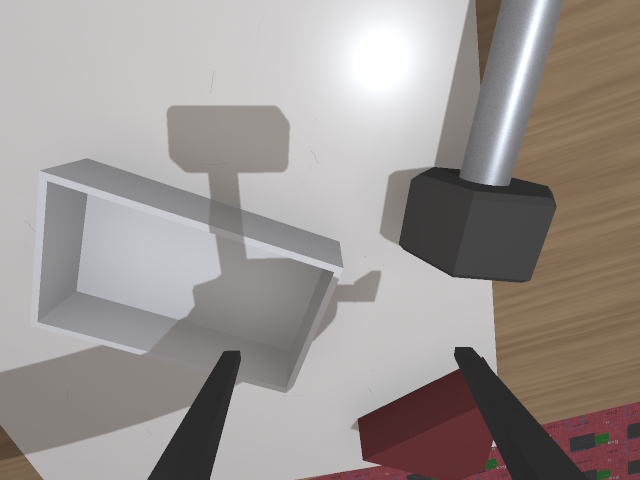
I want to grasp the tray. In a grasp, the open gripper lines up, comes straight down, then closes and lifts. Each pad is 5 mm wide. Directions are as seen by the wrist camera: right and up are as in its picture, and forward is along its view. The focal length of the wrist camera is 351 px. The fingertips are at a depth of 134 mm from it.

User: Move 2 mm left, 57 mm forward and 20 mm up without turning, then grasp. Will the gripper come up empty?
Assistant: Yes.

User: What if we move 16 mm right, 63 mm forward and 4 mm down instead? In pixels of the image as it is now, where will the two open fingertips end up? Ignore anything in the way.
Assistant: (293, 325) and (439, 323)

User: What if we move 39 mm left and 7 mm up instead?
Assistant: (137, 335) and (351, 332)
